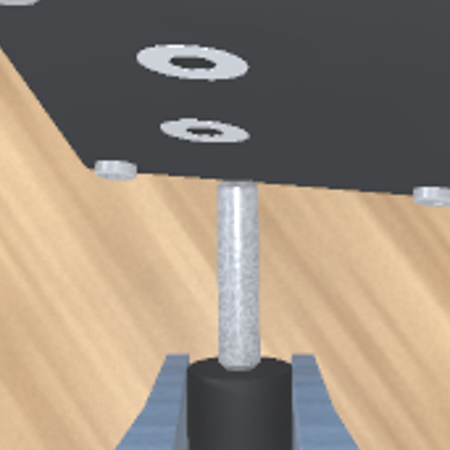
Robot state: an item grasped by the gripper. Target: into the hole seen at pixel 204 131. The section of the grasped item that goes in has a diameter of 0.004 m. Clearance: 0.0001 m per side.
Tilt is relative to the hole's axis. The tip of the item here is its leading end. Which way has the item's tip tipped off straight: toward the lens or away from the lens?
Toward the lens, by 15°.
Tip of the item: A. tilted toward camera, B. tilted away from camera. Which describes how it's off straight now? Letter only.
A
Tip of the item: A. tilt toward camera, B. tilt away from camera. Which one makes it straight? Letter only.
B
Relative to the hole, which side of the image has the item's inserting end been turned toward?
Left
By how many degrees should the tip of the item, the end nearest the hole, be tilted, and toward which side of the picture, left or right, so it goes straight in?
6° to the right
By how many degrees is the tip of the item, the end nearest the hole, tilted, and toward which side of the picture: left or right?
6° to the left
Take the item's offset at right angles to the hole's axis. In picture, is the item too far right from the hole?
Yes
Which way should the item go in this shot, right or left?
It should go left.
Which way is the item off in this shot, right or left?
It's off to the right.
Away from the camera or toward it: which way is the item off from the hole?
toward
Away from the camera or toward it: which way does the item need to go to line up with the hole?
away
